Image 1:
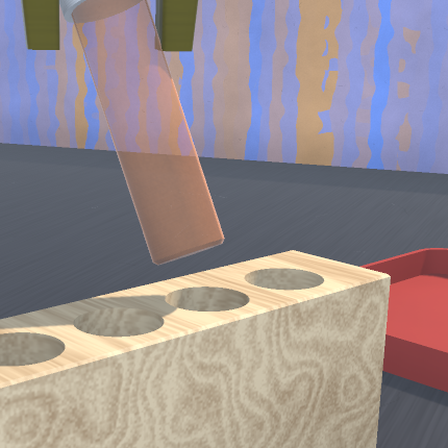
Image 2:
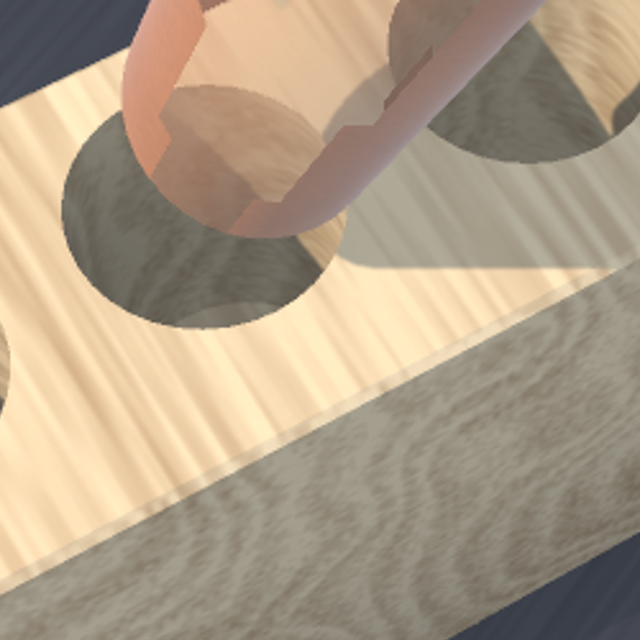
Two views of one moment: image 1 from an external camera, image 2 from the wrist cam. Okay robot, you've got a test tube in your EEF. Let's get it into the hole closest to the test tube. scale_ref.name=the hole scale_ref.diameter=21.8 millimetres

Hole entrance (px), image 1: [207, 298]
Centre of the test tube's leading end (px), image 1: [189, 254]
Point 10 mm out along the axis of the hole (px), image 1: [207, 260]
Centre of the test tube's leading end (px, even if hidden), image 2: [252, 110]
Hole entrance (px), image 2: [205, 204]
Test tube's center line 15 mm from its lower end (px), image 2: [293, 50]
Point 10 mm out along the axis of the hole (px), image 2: [190, 128]
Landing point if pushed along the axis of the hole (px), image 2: [267, 202]
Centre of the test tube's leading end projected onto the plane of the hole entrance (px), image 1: [189, 299]
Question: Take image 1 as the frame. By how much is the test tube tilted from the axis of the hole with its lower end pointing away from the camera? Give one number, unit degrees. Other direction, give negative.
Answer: -16
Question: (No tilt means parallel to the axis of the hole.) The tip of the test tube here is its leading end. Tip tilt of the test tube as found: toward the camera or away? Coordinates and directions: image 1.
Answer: As found, the tip is tilted 16° toward the camera.
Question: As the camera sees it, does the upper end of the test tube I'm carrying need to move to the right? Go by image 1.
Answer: Yes
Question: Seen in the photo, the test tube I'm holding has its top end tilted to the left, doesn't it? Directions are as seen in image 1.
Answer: Yes
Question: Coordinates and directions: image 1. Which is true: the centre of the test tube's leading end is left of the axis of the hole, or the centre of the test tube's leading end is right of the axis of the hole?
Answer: Left
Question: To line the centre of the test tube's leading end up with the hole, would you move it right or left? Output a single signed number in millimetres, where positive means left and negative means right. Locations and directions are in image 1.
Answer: -5
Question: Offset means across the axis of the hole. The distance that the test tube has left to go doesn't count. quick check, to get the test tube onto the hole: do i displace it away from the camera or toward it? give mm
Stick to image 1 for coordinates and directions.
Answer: away from the camera, 1 mm
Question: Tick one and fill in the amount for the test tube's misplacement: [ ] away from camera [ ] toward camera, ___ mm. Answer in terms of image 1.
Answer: Toward camera, 1 mm
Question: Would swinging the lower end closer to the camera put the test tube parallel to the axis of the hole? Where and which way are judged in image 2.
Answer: Yes
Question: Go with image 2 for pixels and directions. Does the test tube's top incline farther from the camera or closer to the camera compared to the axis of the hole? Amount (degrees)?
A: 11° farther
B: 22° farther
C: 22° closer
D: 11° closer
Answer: C
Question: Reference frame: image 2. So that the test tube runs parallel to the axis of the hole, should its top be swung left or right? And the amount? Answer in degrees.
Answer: 12° left
